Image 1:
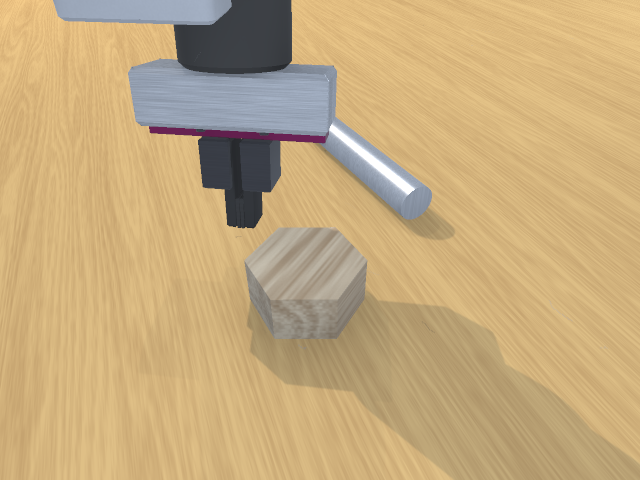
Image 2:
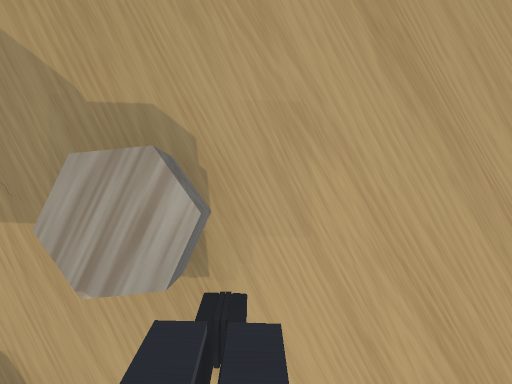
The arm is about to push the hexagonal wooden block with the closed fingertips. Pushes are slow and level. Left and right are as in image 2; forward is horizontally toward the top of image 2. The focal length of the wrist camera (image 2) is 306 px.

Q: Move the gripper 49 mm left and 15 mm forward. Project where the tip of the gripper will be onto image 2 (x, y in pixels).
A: (103, 274)

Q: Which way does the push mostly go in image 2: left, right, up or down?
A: left

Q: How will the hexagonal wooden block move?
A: It slides, and turns clockwise by about 40° (seen from above).
